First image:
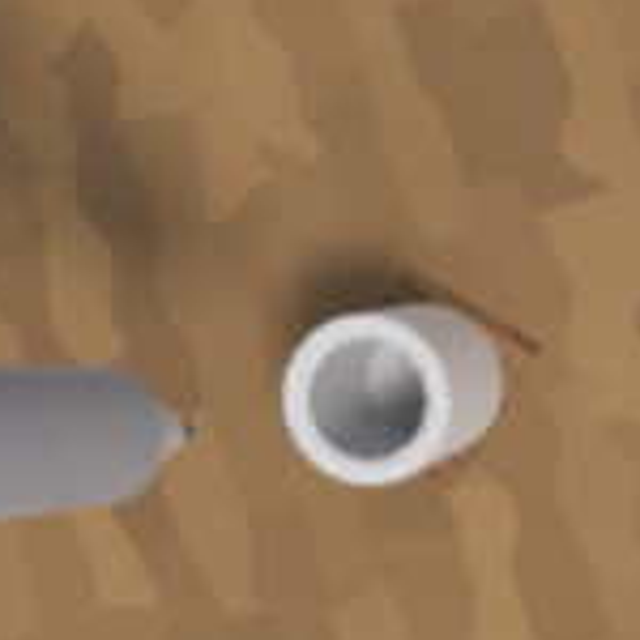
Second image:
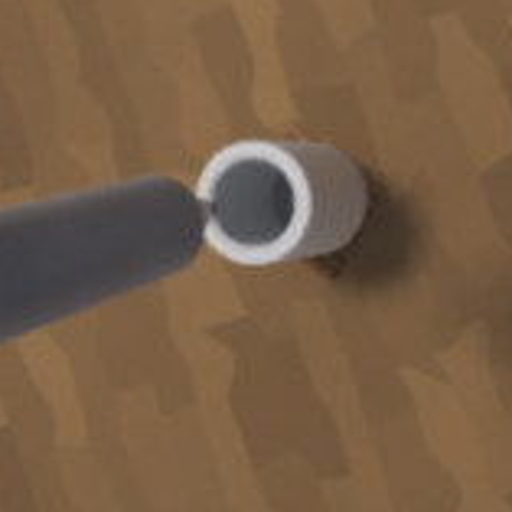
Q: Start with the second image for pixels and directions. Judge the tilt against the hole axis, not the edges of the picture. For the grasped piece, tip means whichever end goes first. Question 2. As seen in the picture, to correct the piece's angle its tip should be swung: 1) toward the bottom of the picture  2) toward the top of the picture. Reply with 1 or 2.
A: 1

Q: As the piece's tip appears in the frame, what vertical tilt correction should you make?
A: Tip tilted down

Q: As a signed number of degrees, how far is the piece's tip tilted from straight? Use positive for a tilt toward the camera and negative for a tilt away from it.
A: -2°

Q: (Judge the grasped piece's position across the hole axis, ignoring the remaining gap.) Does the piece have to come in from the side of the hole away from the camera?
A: No
